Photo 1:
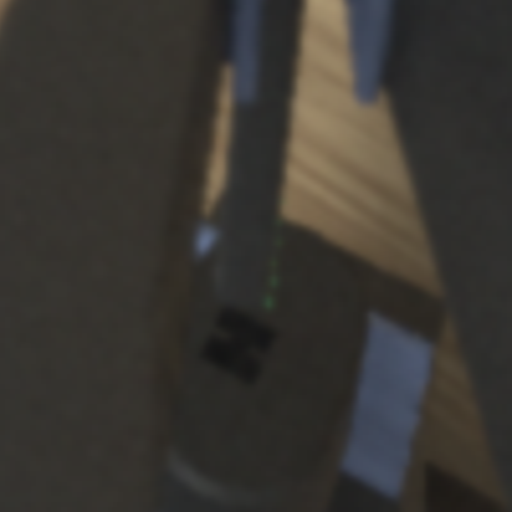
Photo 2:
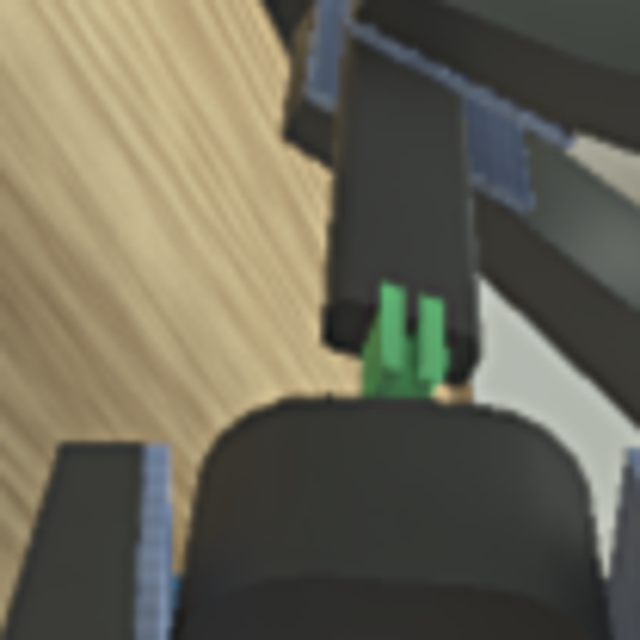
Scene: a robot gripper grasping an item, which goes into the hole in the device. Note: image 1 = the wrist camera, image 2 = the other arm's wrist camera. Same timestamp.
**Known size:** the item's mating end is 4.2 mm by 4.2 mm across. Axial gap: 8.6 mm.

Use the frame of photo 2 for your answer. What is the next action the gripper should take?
Turn the item 16.1° clockwise, as seen from its rear end. Then guide it straight in.
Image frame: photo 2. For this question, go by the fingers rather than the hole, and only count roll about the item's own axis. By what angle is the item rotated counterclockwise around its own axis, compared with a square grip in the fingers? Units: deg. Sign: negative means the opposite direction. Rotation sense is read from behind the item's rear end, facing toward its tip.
-11.0
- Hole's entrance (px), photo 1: x=239, y=343
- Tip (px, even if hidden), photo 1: x=245, y=280
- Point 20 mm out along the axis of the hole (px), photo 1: x=253, y=196
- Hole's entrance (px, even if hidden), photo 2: x=405, y=480
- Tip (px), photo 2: x=401, y=394
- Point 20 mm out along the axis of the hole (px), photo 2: x=405, y=298
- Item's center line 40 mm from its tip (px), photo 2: x=401, y=115
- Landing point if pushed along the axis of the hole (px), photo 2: x=401, y=480
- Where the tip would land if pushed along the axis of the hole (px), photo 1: x=239, y=341
